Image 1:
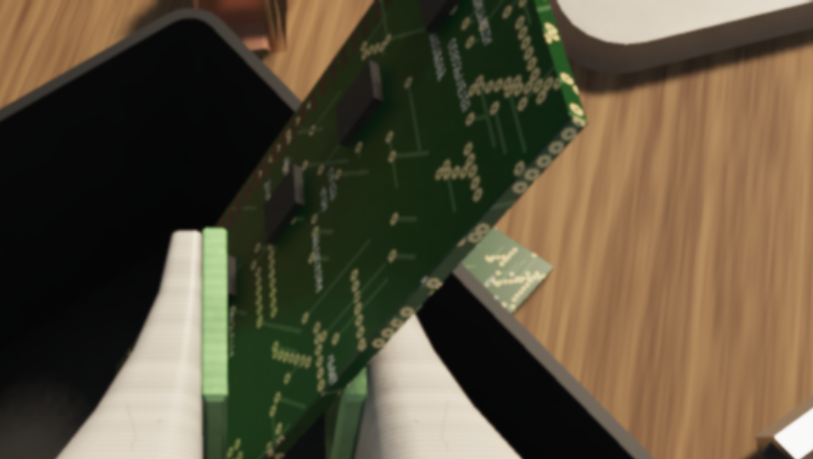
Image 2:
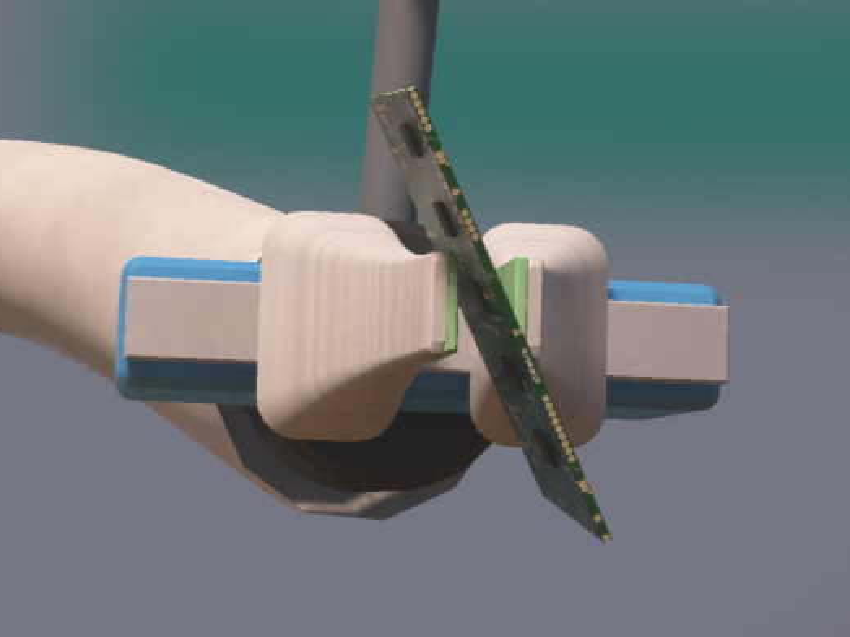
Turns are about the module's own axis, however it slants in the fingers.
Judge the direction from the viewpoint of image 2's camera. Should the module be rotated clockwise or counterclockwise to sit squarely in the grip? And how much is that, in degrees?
28 degrees clockwise
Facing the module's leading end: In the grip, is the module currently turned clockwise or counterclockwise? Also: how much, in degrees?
28 degrees counterclockwise
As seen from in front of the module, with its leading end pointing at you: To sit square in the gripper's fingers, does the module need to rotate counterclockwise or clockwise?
clockwise
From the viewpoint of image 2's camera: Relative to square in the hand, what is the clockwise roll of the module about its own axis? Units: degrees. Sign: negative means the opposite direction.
-28
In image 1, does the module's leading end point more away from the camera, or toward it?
away
